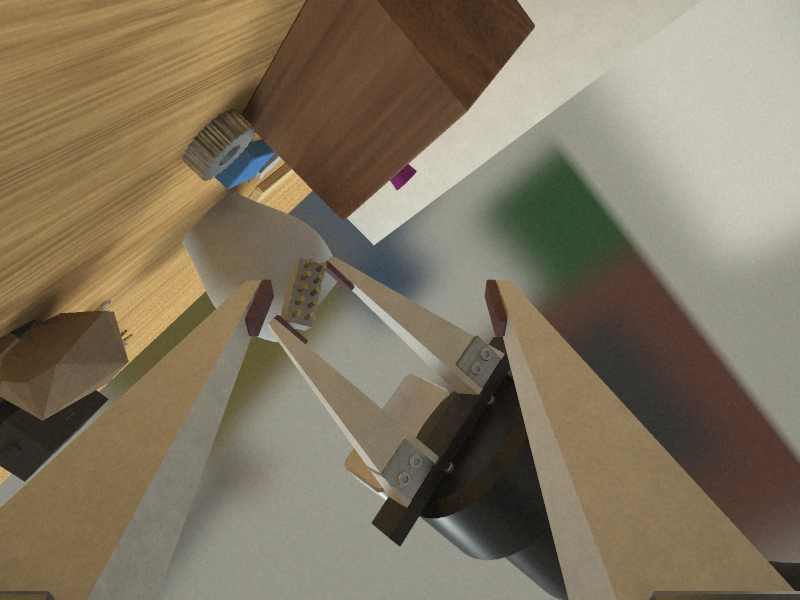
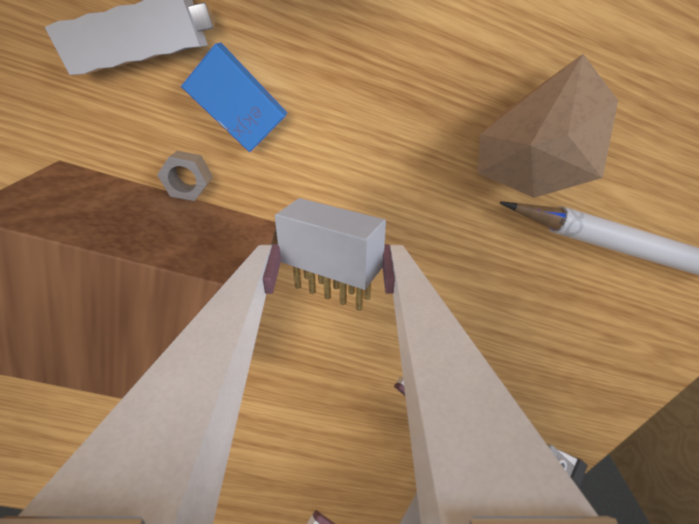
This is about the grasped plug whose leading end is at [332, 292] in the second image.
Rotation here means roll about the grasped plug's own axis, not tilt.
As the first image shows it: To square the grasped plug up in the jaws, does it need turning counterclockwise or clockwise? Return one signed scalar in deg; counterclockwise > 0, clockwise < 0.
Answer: -27.9
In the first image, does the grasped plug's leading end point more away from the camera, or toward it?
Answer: toward
